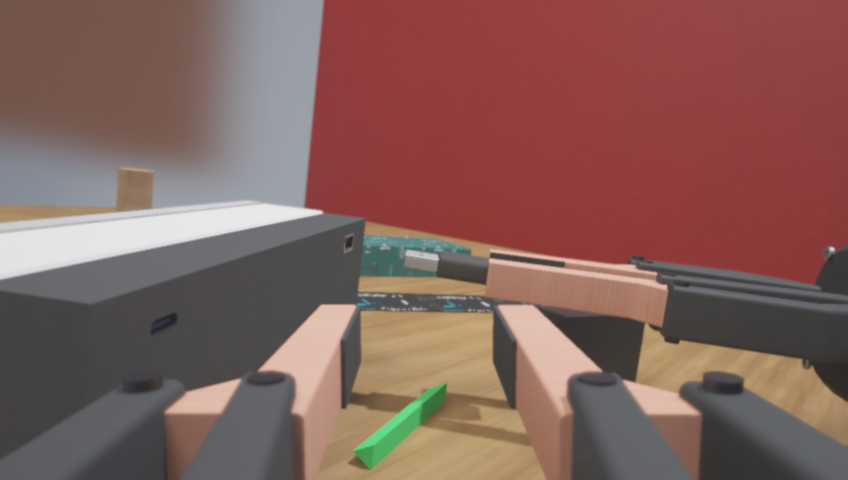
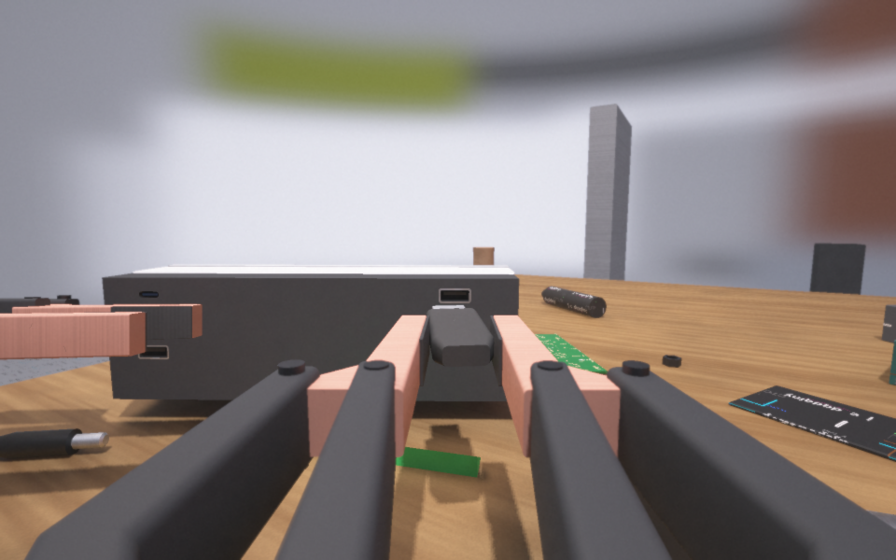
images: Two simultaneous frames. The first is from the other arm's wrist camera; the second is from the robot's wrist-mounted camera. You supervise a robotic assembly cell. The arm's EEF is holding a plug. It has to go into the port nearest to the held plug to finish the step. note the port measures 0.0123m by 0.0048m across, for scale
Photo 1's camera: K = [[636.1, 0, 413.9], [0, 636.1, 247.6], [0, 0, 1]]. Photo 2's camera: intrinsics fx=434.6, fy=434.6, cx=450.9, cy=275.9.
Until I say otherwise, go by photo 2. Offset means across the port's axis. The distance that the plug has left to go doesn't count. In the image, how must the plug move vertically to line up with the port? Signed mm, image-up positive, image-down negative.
+2 mm
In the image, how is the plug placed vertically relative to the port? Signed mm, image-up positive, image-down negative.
-2 mm
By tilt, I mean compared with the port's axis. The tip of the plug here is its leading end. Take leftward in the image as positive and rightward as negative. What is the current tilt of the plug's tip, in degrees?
6°
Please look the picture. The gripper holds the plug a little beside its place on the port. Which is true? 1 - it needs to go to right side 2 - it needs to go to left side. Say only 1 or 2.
1
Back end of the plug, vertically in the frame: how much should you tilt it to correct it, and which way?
2°, up
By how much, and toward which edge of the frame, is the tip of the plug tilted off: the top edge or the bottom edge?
2° toward the top edge
